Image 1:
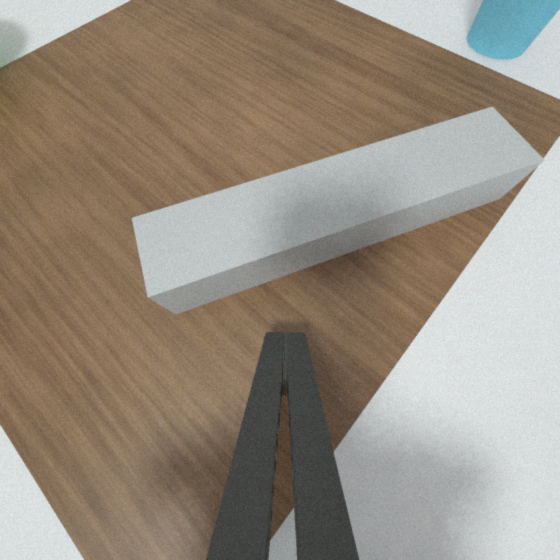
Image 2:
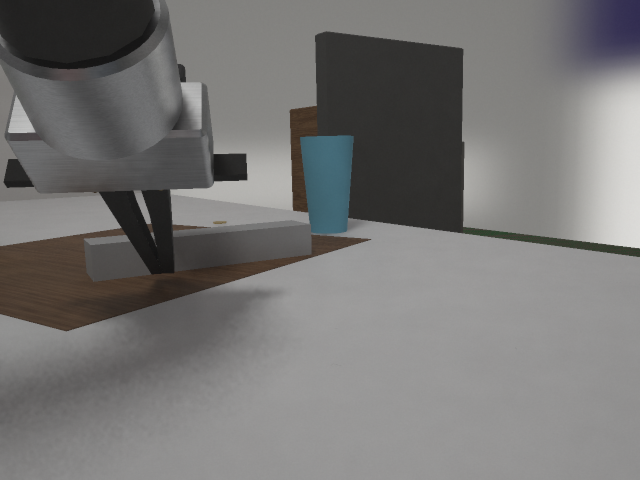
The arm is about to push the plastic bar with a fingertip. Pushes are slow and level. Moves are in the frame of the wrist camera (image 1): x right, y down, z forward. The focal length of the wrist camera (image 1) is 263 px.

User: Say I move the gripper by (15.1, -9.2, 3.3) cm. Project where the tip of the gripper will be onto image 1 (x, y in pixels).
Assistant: (556, 160)

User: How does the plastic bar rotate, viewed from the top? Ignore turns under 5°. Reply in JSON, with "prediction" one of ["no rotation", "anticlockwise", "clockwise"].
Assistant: {"prediction": "no rotation"}

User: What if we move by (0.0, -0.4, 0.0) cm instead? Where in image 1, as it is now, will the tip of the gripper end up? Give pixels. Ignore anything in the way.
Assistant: (285, 331)

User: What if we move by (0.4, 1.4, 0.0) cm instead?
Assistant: (294, 373)

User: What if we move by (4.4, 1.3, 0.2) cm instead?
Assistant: (386, 369)
